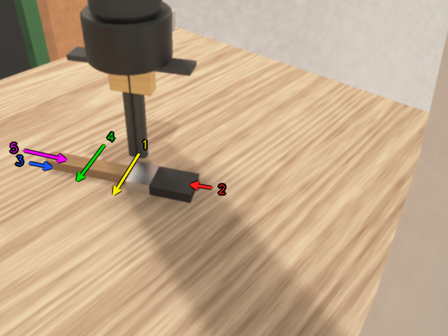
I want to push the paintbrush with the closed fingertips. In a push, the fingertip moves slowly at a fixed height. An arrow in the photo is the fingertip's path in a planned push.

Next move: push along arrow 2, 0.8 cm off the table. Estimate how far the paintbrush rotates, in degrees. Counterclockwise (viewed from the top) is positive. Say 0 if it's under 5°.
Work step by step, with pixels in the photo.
The push goes from (210, 187) to (191, 184).
In the photo, it goes mostly left.
The center of mass is at (129, 175).
The push's line passes through the center of mass.
Pushing left, through the center of mass, slides it with almost no turn.
Answer: 0
